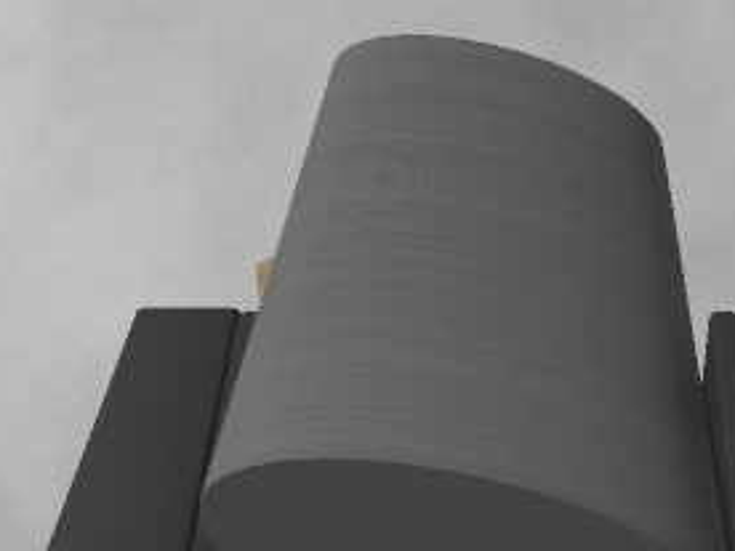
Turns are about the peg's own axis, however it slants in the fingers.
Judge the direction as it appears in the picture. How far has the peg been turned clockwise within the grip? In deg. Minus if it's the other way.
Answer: +18

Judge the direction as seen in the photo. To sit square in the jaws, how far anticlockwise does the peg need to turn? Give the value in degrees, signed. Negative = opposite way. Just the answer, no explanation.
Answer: +18
